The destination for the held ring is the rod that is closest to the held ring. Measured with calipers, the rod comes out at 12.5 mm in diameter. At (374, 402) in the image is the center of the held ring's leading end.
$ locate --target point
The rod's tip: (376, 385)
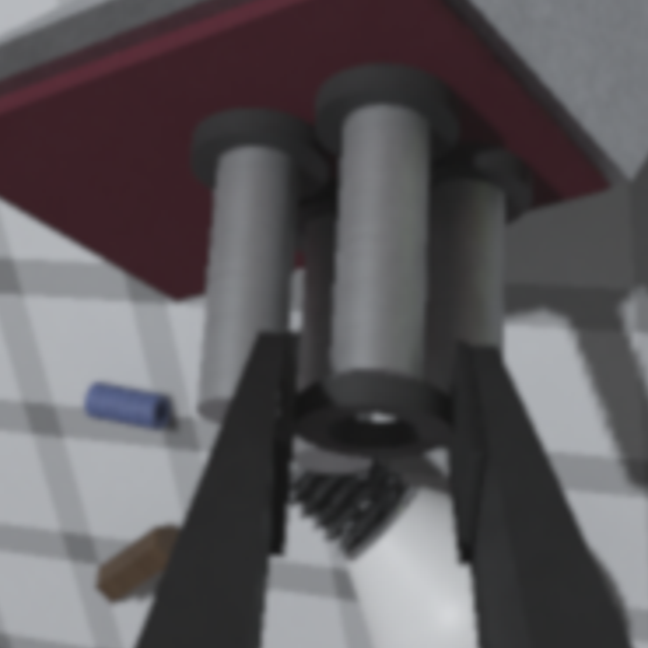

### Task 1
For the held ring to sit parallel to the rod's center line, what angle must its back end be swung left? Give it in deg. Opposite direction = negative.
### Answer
0

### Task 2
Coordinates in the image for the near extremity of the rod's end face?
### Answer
(376, 367)

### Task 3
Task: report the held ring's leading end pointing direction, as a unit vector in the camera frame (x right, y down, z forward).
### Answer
[0.03, -0.93, 0.37]

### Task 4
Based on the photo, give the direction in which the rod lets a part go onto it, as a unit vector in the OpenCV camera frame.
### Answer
[0.03, -0.93, 0.37]

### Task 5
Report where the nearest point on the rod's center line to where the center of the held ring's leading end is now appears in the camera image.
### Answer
(375, 402)

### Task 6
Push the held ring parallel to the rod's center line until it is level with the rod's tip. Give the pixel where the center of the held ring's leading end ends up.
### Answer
(375, 384)
